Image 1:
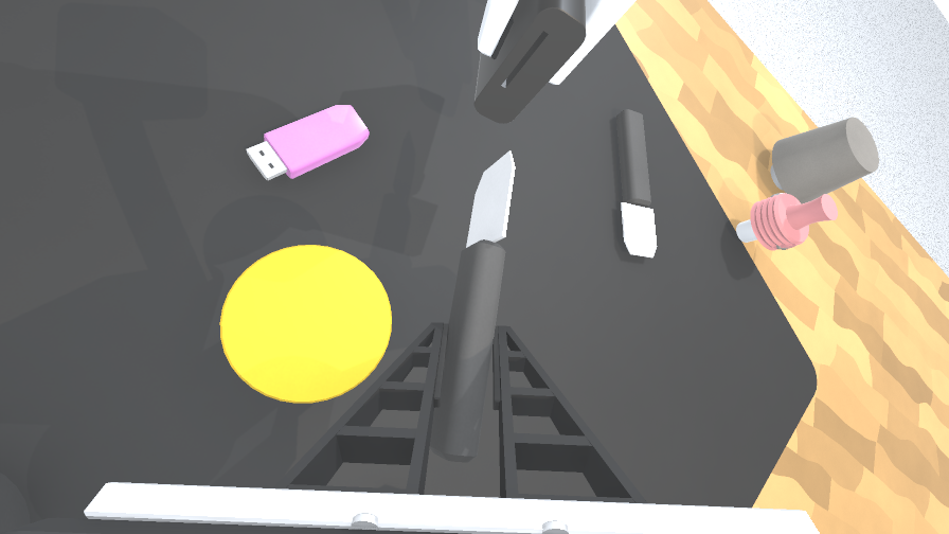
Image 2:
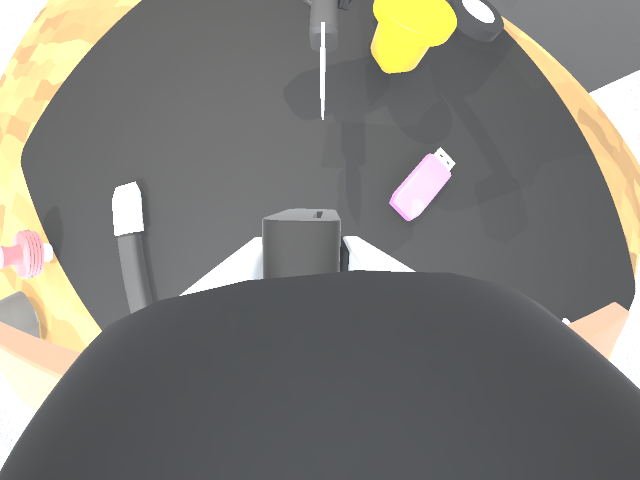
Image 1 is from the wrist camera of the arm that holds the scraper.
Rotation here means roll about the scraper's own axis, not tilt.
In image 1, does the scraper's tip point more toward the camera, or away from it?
Away
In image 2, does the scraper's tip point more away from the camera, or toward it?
Toward
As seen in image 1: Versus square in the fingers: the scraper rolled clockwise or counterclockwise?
Clockwise
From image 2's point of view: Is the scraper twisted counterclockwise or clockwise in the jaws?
Counterclockwise
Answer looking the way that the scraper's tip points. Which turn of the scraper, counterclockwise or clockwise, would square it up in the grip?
Counterclockwise
